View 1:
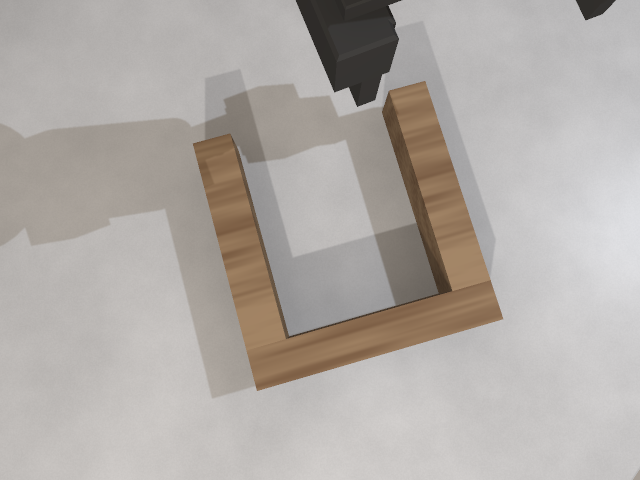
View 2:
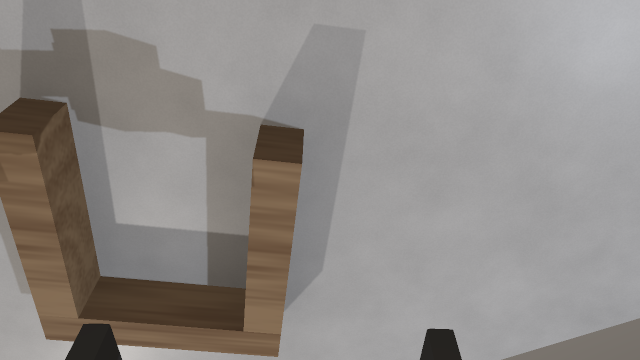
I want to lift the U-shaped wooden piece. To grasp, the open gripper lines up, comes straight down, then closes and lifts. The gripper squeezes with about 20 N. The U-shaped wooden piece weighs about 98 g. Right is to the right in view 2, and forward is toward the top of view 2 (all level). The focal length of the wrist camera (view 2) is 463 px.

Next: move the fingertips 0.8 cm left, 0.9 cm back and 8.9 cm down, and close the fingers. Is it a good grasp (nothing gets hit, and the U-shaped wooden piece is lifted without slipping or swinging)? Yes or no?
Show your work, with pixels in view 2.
Open fingertips: (180, 185) and (362, 188)
Their height above the table: 1.0 cm
Way in: clear.
The fingers overlap it by 1.7 cm from their tips.
Width at the pads: 1.9 cm
Once gripped, the pads press on it head-on.
Weight: about 98 g
Center of mass: (166, 262), 6.8 cm horizontally from the middle of where it's gripped
The pads can hold that.
Answer: Yes

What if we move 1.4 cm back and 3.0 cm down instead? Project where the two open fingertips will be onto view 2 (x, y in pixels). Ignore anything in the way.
(162, 298) and (398, 301)
